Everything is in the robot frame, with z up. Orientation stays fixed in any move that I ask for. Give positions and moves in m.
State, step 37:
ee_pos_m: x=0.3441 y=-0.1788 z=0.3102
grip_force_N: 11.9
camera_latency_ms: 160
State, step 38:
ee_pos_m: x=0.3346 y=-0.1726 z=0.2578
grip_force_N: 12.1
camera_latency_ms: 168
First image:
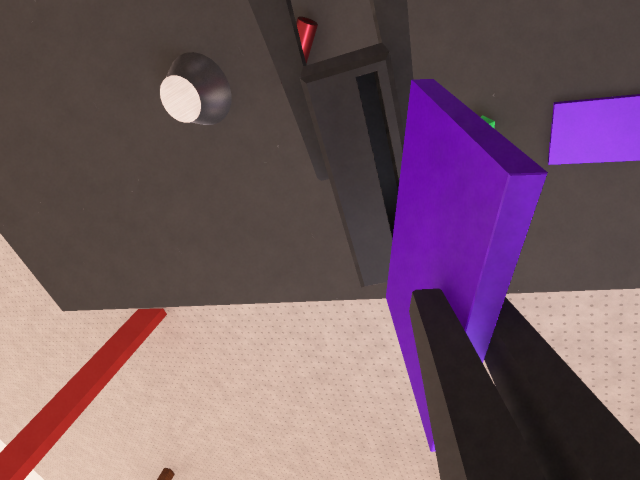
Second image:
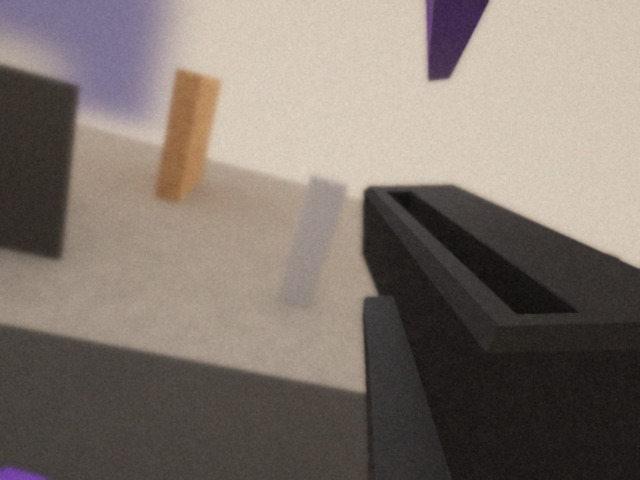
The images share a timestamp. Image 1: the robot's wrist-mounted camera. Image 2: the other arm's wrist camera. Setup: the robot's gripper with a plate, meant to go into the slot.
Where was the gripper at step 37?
x=0.3441 y=-0.1788 z=0.3102

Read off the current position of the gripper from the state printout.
x=0.3346 y=-0.1726 z=0.2578

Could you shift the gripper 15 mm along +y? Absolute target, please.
x=0.3346 y=-0.1576 z=0.2578
